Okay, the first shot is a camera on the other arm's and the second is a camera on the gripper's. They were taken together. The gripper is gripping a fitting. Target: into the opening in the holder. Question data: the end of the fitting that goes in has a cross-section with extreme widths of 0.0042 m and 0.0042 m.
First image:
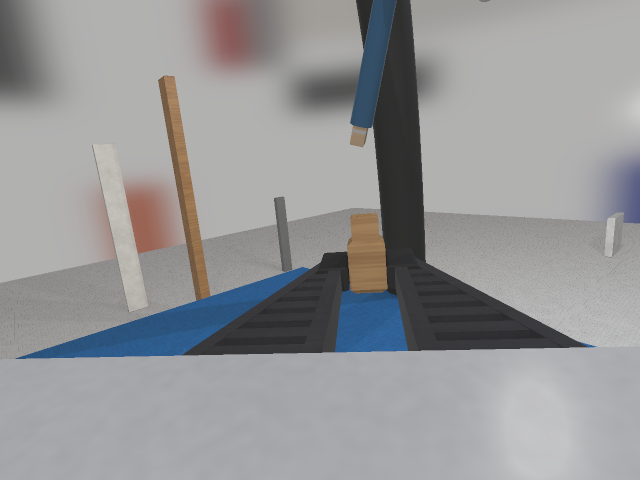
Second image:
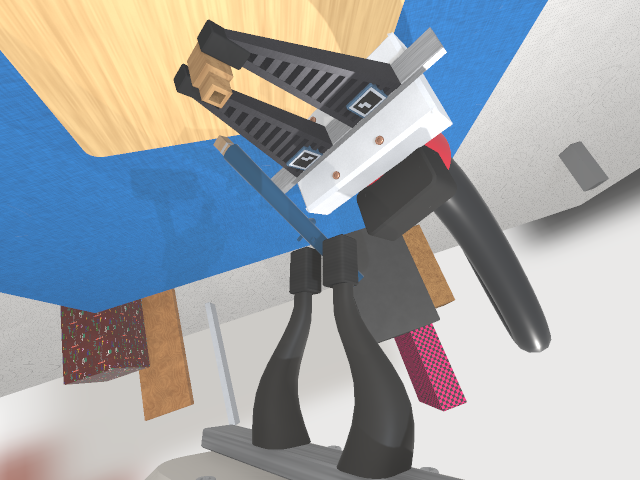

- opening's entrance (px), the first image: [363, 215]
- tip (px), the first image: [357, 143]
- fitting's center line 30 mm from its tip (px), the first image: [378, 32]
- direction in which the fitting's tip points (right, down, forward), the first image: [-0.12, 0.81, 0.58]
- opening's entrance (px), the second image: [217, 97]
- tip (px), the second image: [220, 140]
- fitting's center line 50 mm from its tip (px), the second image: [319, 241]
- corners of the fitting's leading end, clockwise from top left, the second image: [219, 134], [227, 136], [220, 146], [212, 144]
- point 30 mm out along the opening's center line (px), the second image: [233, 161]
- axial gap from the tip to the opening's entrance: 21.8 mm
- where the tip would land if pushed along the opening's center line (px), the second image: [208, 95]
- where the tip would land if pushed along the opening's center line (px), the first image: [362, 213]
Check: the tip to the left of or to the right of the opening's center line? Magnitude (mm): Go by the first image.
left, 0.5 mm
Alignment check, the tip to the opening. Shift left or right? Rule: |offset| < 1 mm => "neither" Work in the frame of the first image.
neither
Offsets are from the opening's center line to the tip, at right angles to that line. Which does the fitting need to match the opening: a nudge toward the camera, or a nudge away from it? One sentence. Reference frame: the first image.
It needs a nudge toward the camera.
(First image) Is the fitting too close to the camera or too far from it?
Too far
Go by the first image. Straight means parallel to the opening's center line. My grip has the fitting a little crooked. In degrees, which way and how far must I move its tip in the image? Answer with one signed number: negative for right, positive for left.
-14.2°
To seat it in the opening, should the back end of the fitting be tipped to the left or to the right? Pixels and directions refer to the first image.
left
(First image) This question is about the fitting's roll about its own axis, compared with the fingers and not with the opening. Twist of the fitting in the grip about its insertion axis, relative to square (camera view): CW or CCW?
CW
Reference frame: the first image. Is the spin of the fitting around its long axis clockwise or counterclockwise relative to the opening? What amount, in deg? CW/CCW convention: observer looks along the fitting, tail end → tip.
clockwise, 9.5°
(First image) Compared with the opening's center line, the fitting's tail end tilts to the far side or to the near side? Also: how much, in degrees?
near side, 23.1°
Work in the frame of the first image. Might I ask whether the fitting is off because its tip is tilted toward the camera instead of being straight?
No
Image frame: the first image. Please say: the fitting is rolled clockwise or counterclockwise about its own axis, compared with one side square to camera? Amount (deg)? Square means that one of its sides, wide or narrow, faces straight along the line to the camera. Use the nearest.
Can't tell exactly from this view: somewhere between 28.0° clockwise and 6.0° counterclockwise. I'd look again from closer, or from another side.
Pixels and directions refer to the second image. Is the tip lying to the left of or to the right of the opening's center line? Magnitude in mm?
left, 2.8 mm
